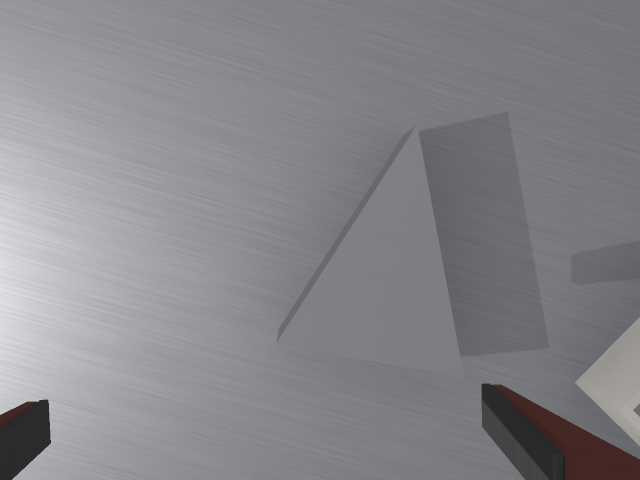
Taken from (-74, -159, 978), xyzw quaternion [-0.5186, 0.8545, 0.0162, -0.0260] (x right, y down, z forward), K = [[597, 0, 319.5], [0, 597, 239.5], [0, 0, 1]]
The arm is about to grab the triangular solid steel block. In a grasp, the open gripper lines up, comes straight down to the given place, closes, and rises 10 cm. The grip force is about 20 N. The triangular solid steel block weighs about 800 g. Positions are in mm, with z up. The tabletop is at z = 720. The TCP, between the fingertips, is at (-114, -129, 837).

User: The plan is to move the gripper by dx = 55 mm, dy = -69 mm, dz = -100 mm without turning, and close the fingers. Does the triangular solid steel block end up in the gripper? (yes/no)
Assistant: no
